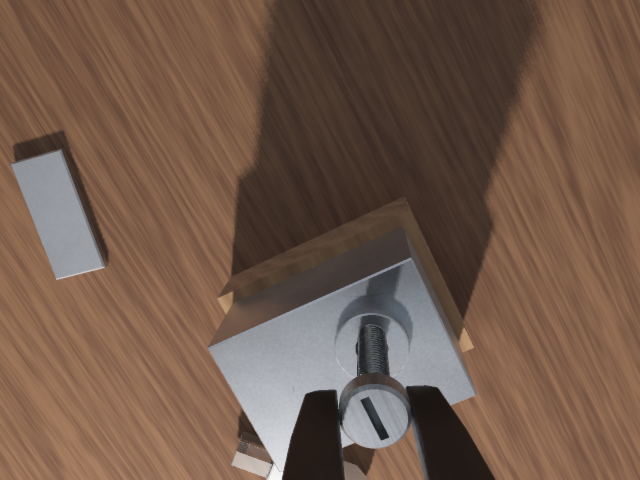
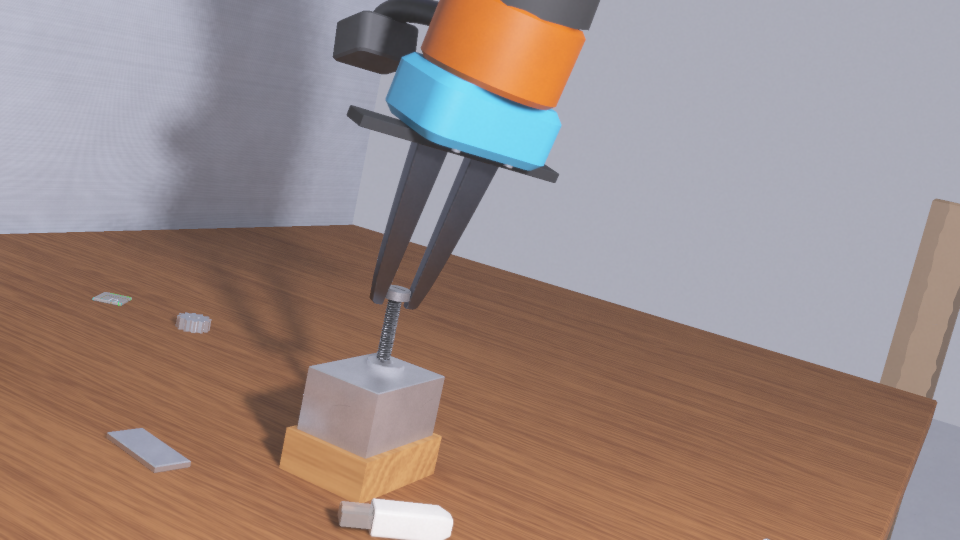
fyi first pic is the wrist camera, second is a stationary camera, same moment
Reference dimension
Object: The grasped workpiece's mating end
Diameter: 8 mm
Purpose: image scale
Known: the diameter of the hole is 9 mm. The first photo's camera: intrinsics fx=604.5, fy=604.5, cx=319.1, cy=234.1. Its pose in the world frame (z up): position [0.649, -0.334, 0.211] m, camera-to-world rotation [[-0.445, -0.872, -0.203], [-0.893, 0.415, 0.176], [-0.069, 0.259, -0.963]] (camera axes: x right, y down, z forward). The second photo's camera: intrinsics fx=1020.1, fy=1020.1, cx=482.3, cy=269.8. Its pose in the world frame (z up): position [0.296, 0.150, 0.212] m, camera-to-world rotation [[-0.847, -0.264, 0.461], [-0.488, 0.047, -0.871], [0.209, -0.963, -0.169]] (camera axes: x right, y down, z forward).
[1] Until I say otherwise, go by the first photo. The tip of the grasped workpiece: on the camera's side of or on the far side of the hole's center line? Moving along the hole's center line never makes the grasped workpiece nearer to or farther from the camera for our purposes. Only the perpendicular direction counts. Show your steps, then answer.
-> The first photo: tip at (372, 336), hole at (371, 348)
The second photo: tip at (383, 358), hole at (386, 361)
Let g be the gap along the axis, d the offset away from the first photo's camera, and s the offset to the right in the first photo
s ≈ 0.2 mm
In the first photo it looks -3.2 mm out along the axis: 0.43 g + 0.9 d = -3.2
In the second photo it looks 1.0 mm out along the axis: 0.96 g - 0.22 d + 0.15 s = 1.0
Solving: g = 0.2 mm, d = -3.6 mm
So: camera's side
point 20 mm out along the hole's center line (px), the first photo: (373, 385)
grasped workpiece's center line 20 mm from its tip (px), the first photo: (373, 372)
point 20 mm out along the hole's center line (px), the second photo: (393, 326)
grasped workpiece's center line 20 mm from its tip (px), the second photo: (390, 323)
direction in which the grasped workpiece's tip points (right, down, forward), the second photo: [-0.21, 0.96, 0.17]
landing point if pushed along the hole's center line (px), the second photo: (383, 359)
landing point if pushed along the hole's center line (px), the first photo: (372, 336)
